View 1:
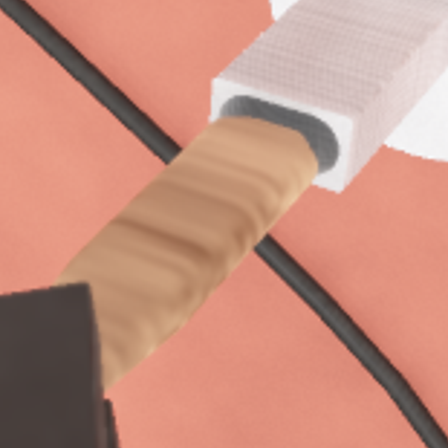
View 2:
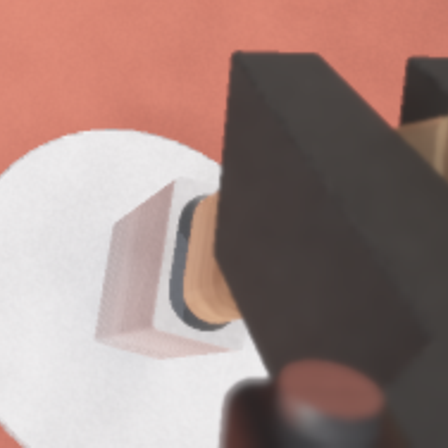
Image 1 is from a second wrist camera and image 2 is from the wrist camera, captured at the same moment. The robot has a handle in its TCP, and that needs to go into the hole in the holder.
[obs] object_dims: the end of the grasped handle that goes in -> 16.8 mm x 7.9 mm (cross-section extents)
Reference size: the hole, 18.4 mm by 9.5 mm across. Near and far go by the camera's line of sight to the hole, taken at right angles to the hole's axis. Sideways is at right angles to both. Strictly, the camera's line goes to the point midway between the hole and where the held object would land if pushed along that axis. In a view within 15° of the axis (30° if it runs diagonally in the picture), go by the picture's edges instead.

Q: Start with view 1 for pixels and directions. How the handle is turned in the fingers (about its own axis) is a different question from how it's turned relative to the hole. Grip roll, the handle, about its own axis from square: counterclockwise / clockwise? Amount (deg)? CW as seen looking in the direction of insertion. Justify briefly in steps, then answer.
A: Across its leading end, its midline runs from [241, 128] to [307, 149]
Square in the fingers, that would run from [241, 135] to [307, 142]
So it's rolled about 12° clockwise
Answer: clockwise, 12°
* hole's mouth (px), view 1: [277, 134]
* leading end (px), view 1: [274, 138]
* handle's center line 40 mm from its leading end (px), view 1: [127, 291]
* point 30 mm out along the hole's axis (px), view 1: [172, 245]
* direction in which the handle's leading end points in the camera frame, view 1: [0.54, -0.55, 0.63]
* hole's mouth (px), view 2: [208, 261]
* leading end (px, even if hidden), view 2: [210, 260]
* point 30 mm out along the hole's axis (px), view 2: [270, 236]
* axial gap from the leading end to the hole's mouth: 1.2 mm
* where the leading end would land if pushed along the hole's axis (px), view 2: [208, 261]
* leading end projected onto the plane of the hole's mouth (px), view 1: [277, 134]

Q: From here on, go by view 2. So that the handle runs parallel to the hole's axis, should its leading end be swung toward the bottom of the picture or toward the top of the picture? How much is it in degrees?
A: 0°
